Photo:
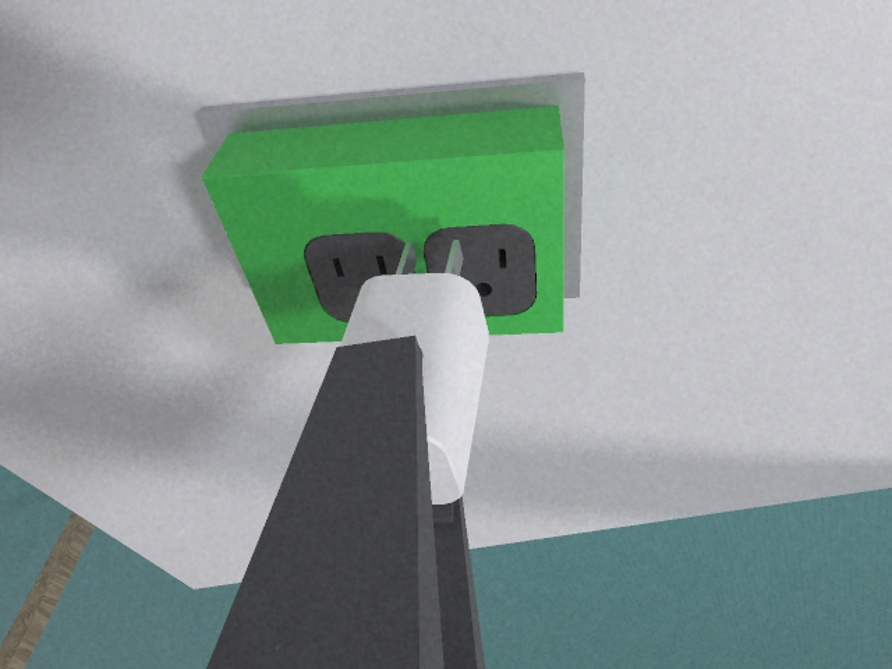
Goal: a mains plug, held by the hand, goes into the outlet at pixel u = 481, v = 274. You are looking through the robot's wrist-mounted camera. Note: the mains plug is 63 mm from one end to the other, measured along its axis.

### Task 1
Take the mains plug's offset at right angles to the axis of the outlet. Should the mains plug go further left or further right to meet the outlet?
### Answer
right
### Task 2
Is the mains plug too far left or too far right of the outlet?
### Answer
left
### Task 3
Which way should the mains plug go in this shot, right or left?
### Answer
It should go right.
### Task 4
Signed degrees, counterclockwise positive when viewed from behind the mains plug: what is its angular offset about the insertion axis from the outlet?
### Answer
+5
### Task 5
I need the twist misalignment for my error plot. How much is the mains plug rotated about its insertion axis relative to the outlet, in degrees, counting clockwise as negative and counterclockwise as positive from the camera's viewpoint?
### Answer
5°
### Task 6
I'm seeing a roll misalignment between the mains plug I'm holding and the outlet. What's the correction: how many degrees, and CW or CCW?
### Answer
5° CW
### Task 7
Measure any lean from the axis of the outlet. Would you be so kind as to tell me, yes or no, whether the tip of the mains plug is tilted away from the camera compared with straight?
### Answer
No
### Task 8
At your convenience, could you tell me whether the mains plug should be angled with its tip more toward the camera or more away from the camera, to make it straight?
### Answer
Away
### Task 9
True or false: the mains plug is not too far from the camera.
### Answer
True
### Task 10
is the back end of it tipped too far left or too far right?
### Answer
left
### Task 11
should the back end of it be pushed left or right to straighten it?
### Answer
right
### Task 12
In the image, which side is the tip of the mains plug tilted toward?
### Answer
Right
